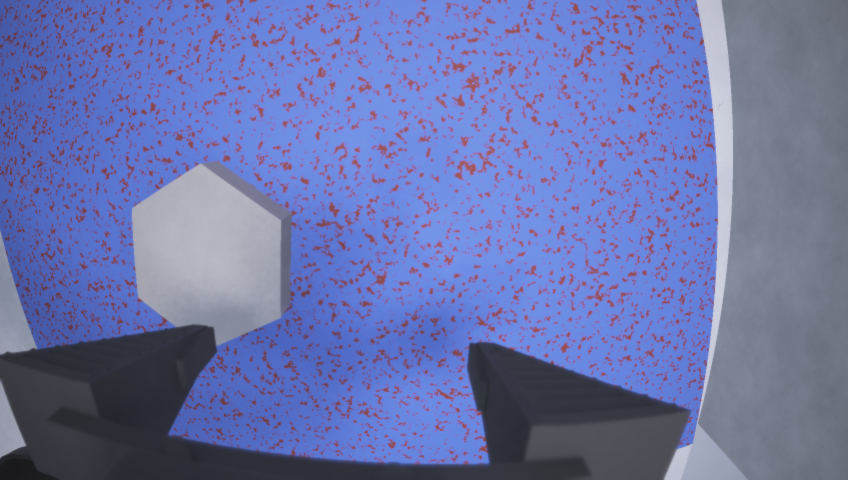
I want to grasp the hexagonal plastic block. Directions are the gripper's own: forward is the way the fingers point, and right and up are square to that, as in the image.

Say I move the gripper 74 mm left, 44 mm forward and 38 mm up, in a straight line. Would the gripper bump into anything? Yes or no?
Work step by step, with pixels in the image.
Path of the gripper's tip: [336, 350] to [169, 188]
Height above the table: 83 mm to 39 mm
Nothing is in the way.
Answer: No
